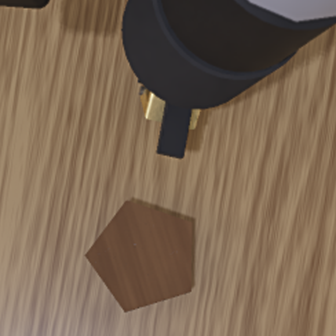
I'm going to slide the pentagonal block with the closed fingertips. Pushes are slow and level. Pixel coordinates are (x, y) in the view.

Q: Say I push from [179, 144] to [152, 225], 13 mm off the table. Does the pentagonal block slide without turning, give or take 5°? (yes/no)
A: yes
